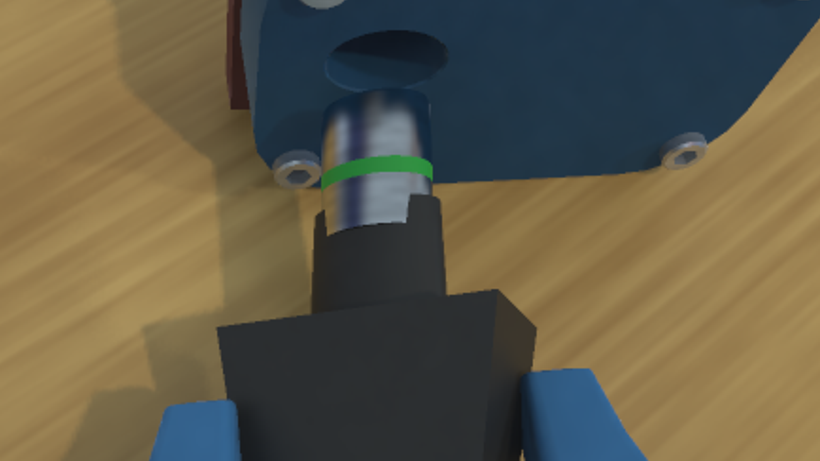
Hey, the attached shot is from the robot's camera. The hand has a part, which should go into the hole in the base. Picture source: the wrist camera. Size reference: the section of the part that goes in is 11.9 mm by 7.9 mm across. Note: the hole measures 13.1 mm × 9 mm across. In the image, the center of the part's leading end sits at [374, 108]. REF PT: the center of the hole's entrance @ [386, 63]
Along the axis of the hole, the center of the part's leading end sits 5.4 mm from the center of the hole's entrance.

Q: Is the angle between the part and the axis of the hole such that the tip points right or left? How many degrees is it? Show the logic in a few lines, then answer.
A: Tip at [374, 108]
30 mm back along its center line: [378, 390]
If it were straight, that would be at [425, 370]
The difference has a component of 52.1 px left
At about 10.39 px/mm, that's 52.1 / 10.39 = 5.0 mm
Its back end leans asin(5.0 / 30) = 10° that way, so its tip points right
Answer: right, 10 degrees

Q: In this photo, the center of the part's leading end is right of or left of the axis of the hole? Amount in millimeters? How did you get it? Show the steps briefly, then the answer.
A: Tip at [374, 108], hole at [386, 63]
Gap along the axis ≈ 5.4 mm
Pushed straight in, it lands at [366, 66]
Its miss has a component of 20.3 px left
Scale that way ≈ 9.5 px/mm
Offset = 20.3 / 9.5 = 2.1 mm
Answer: left, 2.1 mm

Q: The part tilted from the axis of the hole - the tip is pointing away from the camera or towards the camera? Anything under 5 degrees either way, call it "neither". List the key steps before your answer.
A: If it were straight, the part would be seen about 53° from end-on
It's seen about 62° from end-on
Its back end leans 62 - 53 = 9° away from the camera, so its tip points towards the camera
Answer: towards

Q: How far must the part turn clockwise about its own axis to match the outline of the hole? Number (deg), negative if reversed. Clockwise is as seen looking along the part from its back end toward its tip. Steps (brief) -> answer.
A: Across its tip, its midline runs from [326, 119] to [425, 96]
Matched to the hole, that would run from [321, 104] to [427, 111]
So it's rolled about 33° counterclockwise
Answer: 33
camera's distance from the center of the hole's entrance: 10.9 cm
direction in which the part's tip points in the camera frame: [-0.01, -0.99, 0.16]
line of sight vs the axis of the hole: 50 degrees
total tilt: 13 degrees
